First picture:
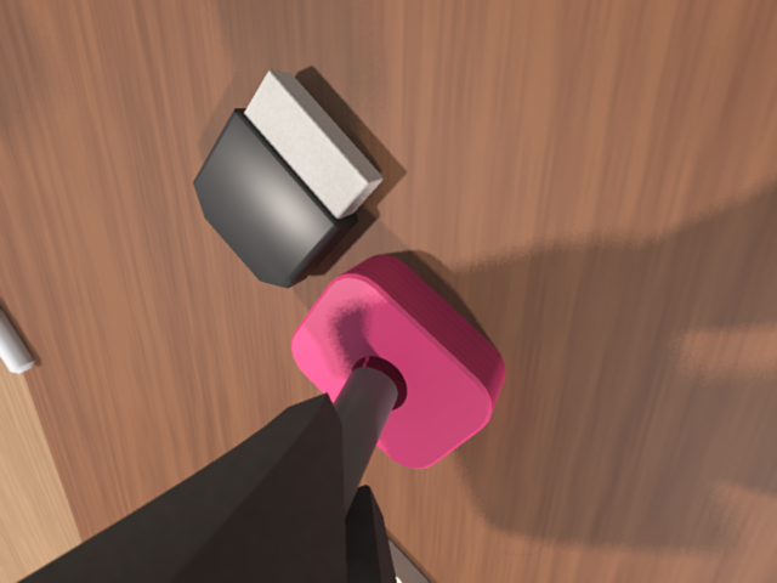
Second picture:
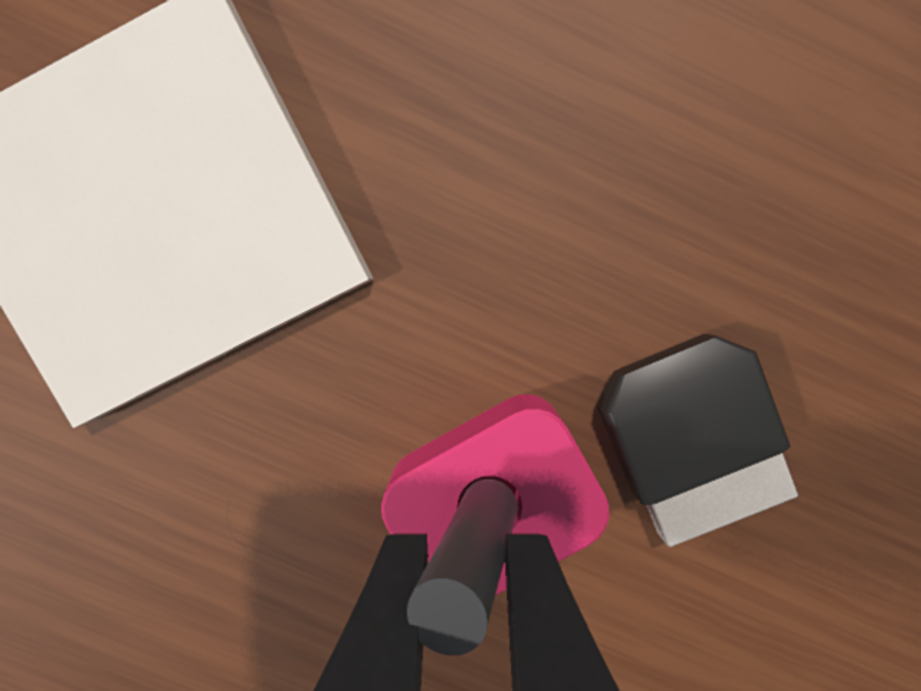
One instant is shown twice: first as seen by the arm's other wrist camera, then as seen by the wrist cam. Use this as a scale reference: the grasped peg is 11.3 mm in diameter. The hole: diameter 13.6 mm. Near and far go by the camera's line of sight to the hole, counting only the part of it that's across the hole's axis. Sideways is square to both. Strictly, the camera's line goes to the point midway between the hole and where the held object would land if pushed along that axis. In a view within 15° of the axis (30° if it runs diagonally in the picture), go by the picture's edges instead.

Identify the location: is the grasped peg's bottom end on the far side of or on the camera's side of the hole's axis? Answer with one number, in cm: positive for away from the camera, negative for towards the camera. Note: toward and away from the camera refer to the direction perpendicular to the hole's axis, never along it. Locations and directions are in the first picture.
0.07
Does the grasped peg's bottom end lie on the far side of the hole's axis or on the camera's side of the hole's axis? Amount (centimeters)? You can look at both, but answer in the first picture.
Far side, 0.07 cm
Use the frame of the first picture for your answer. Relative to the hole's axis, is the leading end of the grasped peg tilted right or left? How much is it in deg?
Left, 10°
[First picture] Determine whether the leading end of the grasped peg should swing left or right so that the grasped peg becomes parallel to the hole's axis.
Right
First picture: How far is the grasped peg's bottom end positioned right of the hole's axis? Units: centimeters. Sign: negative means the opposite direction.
-0.05
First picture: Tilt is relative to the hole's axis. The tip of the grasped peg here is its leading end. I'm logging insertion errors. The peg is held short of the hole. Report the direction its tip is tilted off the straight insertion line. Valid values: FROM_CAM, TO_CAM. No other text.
TO_CAM
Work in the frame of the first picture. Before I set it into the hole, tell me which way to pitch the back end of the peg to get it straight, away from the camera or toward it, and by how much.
Toward the camera by 6°
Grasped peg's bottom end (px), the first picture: (372, 387)
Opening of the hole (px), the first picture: (378, 384)
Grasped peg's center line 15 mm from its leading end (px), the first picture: (344, 443)
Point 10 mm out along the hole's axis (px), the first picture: (356, 410)
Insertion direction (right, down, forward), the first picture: [0.41, -0.34, 0.85]
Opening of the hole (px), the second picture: (489, 507)
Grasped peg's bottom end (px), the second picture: (490, 505)
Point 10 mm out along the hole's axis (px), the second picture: (492, 529)
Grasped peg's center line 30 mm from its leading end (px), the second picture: (456, 591)
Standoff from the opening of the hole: 0.13 cm
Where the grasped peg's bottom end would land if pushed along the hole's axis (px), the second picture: (489, 503)
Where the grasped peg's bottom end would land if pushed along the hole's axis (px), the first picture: (375, 384)
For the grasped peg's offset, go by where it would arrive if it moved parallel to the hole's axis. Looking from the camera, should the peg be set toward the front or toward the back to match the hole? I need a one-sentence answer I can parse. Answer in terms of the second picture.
It should be set toward the back.
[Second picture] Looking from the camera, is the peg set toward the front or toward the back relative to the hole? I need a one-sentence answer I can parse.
It is set toward the front.
